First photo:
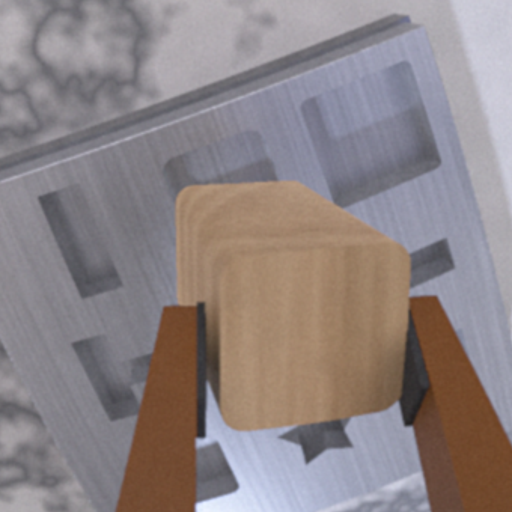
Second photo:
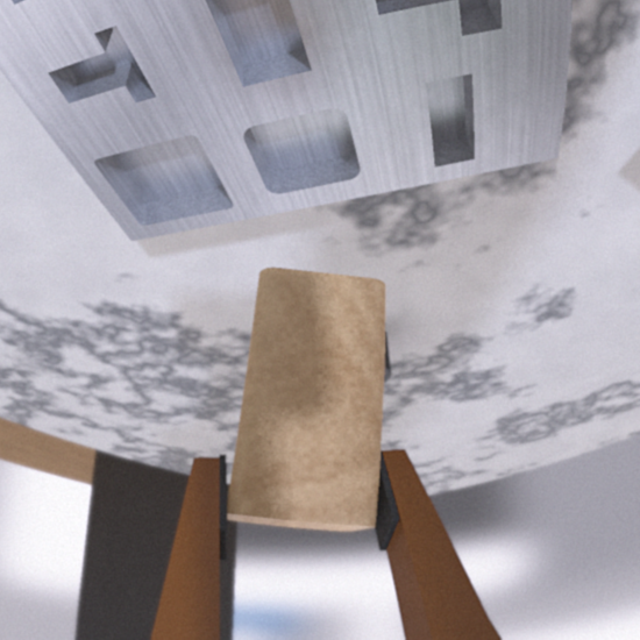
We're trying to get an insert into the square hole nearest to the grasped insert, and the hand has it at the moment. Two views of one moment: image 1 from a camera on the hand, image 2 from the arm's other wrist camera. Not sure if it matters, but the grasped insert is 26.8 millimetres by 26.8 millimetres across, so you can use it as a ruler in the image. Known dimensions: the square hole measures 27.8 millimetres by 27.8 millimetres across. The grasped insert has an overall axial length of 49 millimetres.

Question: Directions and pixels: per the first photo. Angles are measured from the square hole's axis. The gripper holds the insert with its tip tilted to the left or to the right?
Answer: The tip is tilted to the left.
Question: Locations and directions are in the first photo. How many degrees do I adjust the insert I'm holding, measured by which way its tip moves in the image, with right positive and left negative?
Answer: 7°
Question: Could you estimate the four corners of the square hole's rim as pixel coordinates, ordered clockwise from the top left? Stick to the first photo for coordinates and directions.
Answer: [158, 162], [260, 125], [294, 220], [195, 256]
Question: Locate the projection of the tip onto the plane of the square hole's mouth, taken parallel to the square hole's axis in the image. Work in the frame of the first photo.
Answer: [225, 187]
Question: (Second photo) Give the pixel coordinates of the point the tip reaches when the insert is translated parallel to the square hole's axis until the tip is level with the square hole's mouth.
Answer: [305, 158]
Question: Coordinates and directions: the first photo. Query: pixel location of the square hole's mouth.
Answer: [227, 192]
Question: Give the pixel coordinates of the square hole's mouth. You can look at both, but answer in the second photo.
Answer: [304, 154]
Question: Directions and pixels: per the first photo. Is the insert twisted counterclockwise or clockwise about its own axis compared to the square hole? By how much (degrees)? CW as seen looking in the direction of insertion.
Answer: 20° clockwise
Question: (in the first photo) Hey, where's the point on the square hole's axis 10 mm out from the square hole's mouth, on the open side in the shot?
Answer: [230, 203]
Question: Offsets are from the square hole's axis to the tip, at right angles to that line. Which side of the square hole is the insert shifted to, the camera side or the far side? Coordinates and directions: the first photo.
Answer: The camera side, 1.5 mm.
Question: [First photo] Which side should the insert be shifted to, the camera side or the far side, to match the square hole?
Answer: The far side, 1.5 mm.
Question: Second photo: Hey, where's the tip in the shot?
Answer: [316, 300]
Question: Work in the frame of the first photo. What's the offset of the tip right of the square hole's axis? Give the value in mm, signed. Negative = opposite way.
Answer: -0.1
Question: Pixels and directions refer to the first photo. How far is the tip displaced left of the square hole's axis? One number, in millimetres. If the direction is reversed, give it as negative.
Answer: 0.1
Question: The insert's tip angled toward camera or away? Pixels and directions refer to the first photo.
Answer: away
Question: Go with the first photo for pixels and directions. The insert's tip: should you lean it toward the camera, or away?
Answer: toward
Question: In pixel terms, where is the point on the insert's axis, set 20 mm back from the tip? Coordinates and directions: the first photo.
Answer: [267, 277]
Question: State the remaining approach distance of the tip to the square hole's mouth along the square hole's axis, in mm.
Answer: 44.5 mm
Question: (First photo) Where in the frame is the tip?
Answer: [243, 247]
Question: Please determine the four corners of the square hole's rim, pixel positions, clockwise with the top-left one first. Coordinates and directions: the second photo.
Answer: [239, 129], [344, 105], [362, 177], [269, 196]
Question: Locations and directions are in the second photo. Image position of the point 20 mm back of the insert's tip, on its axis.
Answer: [309, 386]
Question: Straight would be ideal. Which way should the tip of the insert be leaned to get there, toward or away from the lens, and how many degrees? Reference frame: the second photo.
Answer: Away from the lens, 4°
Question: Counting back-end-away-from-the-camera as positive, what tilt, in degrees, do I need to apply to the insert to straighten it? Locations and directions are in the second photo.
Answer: -4 degrees
